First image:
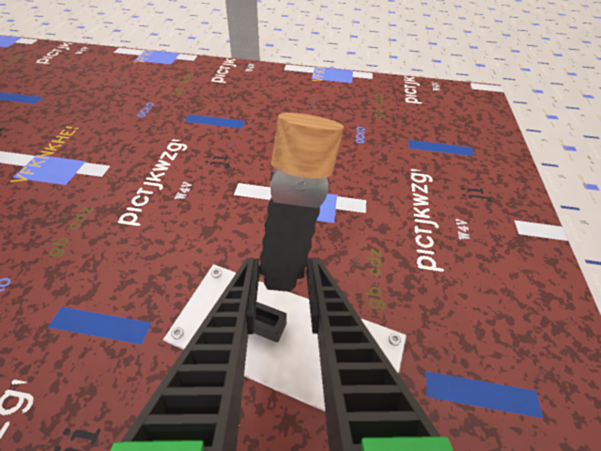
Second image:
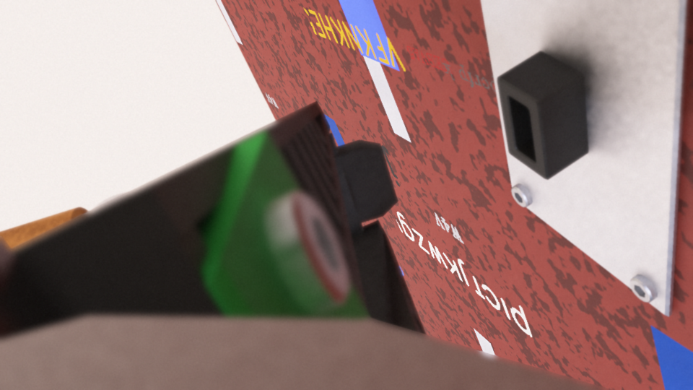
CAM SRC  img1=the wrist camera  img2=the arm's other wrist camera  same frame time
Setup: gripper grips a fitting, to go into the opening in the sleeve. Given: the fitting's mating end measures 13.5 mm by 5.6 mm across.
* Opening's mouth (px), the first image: (264, 316)
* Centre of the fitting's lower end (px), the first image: (278, 287)
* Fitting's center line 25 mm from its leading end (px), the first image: (288, 239)
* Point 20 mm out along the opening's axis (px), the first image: (262, 295)
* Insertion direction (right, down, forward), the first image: [-0.02, 0.65, 0.76]
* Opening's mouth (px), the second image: (521, 130)
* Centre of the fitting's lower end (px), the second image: (389, 172)
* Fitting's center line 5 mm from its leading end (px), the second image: (362, 180)
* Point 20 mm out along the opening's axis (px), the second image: (436, 184)
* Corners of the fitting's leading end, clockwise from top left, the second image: (379, 142), (382, 149), (398, 202), (395, 194)
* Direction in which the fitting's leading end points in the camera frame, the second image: [0.95, -0.30, -0.05]
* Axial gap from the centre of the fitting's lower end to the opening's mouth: 27 mm
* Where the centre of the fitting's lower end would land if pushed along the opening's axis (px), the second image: (509, 96)
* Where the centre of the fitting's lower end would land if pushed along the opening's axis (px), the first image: (279, 316)
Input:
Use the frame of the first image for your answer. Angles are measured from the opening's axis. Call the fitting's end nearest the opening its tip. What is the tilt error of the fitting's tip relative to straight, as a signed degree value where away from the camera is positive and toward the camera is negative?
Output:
-18°
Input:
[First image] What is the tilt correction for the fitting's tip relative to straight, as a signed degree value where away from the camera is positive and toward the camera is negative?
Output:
+18°
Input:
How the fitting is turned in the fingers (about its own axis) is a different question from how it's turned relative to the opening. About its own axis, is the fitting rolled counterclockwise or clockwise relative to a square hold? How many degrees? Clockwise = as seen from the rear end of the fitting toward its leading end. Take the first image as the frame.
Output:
1° counterclockwise
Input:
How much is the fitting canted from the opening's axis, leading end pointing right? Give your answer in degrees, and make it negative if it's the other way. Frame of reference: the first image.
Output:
-10
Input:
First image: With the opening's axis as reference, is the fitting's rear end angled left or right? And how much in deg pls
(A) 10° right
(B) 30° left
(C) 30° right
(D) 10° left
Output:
A
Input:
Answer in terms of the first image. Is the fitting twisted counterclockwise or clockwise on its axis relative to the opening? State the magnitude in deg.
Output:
23° counterclockwise
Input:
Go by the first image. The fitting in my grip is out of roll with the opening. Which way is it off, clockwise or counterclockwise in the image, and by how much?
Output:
Counterclockwise, by 23°.
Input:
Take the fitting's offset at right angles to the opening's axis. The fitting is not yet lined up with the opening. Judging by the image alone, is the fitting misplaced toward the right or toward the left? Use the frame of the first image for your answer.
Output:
Toward the right
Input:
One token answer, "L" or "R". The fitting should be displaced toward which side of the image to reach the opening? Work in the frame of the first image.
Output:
L
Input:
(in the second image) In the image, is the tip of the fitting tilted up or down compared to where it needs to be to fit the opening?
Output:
down
